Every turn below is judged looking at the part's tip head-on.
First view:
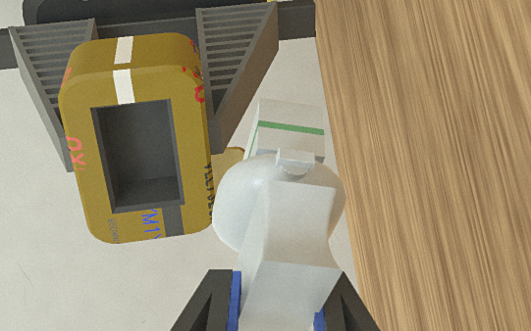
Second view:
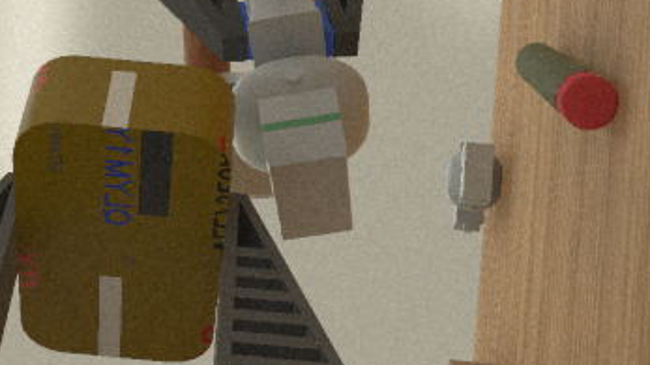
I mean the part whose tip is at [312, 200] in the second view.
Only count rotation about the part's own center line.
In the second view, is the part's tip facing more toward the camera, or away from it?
Toward
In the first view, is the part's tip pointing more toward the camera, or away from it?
Away
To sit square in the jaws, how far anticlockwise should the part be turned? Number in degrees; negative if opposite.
-11
